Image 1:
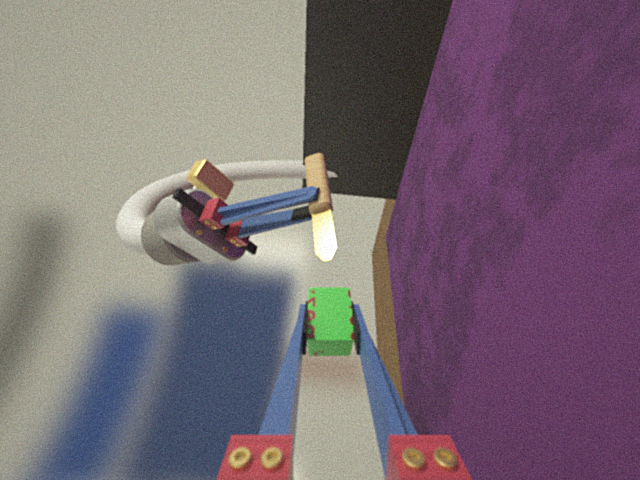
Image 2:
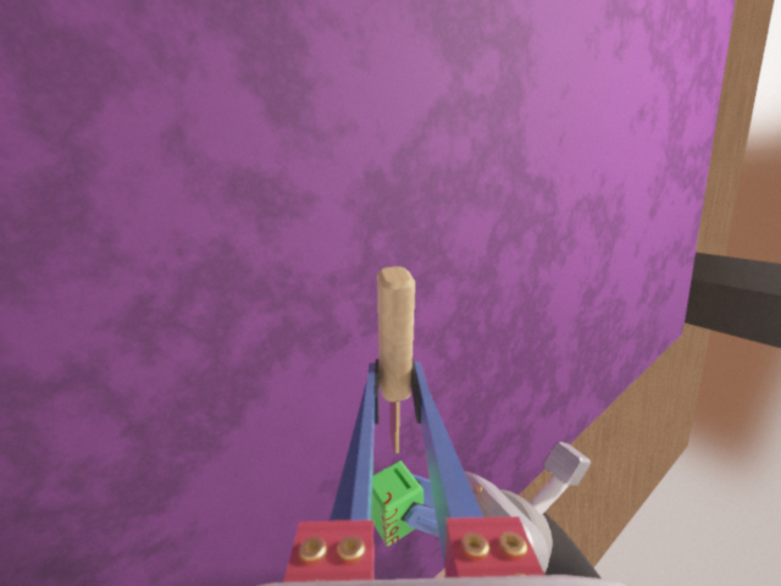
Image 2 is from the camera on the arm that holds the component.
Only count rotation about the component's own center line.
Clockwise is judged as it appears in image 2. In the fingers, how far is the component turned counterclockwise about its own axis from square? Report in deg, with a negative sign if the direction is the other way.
11.5
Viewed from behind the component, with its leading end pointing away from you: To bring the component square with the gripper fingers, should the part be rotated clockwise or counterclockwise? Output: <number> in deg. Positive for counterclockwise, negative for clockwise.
-11.5
